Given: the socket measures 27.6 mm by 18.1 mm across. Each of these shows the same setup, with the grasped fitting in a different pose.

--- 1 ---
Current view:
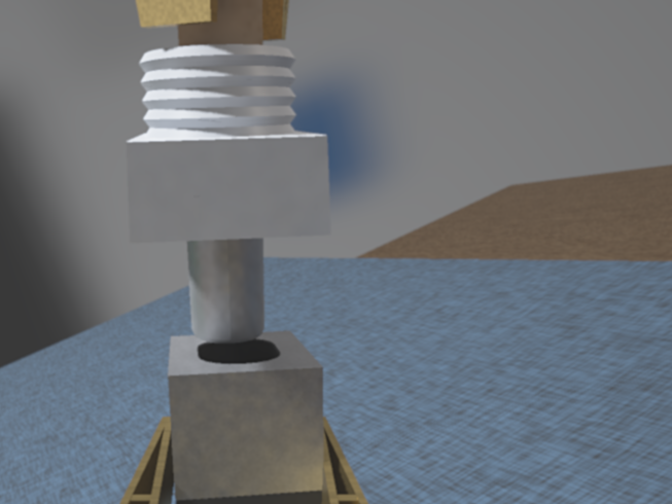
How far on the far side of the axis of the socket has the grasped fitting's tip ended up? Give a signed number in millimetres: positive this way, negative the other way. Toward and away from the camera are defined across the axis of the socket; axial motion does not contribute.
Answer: 6.4
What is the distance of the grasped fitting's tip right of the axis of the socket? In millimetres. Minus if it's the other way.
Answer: -2.2
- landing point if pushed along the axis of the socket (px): (228, 344)
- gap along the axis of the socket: 4.6 mm

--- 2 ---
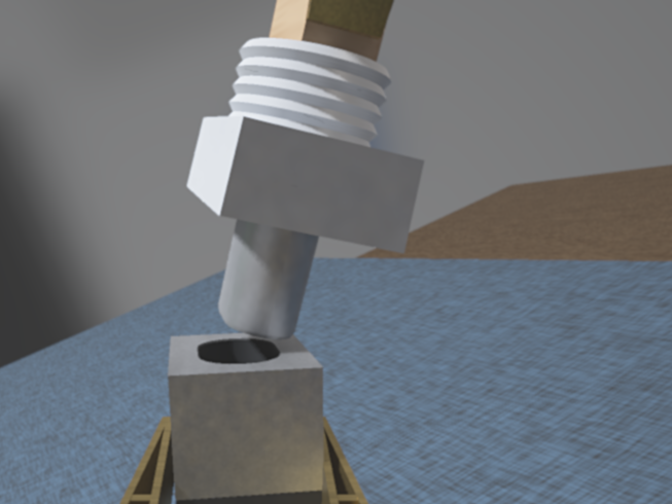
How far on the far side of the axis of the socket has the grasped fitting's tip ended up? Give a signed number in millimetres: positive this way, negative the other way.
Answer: 7.1
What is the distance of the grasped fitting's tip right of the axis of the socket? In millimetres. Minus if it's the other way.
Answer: 4.2
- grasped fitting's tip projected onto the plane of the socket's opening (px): (255, 343)
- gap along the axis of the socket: 5.2 mm

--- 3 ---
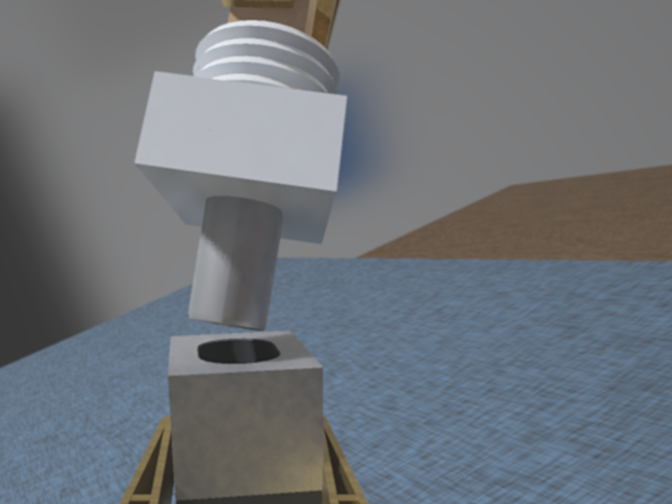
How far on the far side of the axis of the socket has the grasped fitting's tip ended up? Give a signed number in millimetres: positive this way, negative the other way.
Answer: -2.4
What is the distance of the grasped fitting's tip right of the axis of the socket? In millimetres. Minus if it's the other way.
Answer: -2.1
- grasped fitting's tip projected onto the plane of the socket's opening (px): (228, 352)
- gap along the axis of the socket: 6.5 mm

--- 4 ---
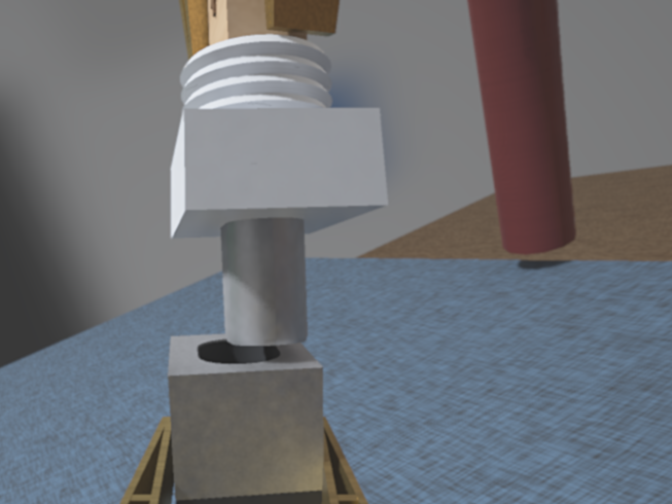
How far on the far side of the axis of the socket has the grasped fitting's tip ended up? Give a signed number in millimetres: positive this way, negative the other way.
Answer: -2.9
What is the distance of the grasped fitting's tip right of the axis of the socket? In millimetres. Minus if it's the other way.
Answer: 6.5
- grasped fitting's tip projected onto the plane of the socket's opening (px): (265, 351)
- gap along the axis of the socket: 2.6 mm
